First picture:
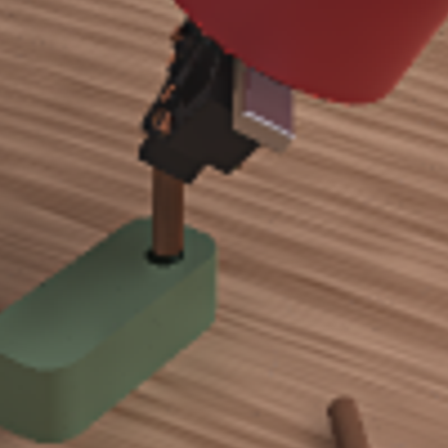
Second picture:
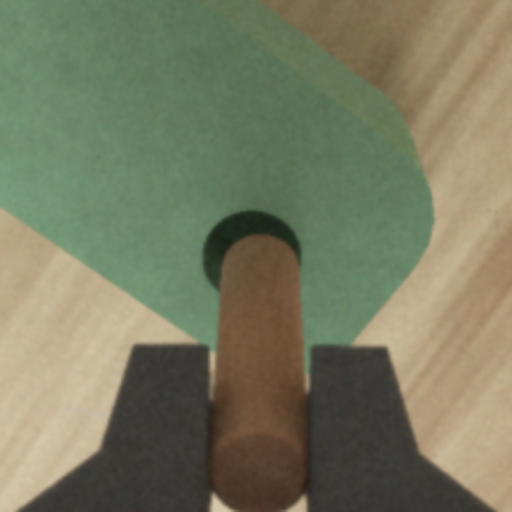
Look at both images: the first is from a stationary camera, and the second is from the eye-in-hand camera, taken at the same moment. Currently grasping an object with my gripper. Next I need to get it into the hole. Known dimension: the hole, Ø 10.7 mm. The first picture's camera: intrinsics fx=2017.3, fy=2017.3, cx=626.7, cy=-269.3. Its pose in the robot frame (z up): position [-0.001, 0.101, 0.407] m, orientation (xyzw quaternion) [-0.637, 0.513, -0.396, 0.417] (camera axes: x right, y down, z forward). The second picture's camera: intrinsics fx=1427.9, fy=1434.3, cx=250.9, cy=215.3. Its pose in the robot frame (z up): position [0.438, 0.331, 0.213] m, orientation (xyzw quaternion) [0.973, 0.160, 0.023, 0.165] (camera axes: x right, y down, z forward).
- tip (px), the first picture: (168, 249)
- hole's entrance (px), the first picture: (165, 254)
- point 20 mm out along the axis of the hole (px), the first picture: (165, 192)
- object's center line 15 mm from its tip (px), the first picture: (168, 202)
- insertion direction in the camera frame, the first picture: [-0.08, 0.94, 0.34]
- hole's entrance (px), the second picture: (251, 258)
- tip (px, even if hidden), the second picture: (260, 269)
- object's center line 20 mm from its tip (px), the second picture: (260, 349)
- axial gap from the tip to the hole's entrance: 1.2 mm
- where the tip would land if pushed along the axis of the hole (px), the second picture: (260, 265)
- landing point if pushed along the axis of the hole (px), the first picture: (168, 252)
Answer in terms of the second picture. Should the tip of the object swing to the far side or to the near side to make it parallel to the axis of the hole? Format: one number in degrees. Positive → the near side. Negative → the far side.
-0.2
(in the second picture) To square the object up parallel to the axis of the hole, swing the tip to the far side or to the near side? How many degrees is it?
0.2° to the far side
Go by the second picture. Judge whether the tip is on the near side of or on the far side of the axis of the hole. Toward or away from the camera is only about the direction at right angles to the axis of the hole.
far side
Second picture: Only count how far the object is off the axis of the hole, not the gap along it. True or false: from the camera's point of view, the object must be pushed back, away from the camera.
False
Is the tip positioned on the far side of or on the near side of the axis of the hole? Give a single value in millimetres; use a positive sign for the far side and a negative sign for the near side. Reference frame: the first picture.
0.9
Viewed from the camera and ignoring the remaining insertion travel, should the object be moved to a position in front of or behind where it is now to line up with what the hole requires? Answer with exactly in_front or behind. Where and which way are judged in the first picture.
in_front
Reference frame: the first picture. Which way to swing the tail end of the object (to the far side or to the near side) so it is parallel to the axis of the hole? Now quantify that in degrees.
0.0°
